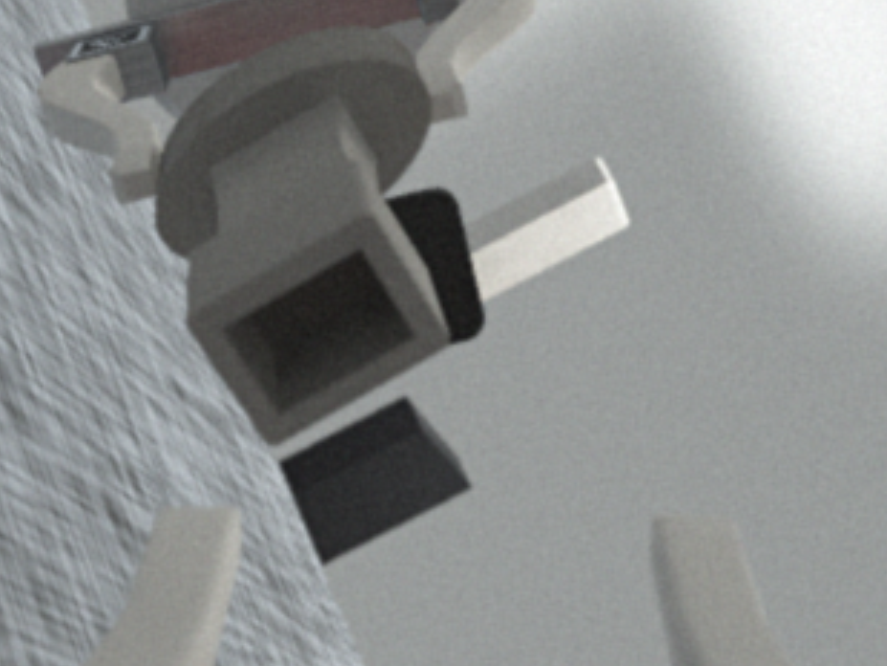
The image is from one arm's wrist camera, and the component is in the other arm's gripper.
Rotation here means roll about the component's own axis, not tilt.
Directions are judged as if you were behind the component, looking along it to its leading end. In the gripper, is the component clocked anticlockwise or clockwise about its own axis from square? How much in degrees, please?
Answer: Clockwise, 16°
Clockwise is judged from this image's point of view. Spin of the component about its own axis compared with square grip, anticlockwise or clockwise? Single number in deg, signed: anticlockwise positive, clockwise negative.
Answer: 16
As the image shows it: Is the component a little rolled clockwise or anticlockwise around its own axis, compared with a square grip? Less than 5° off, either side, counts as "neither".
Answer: Anticlockwise
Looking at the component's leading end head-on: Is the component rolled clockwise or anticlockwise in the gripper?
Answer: Anticlockwise
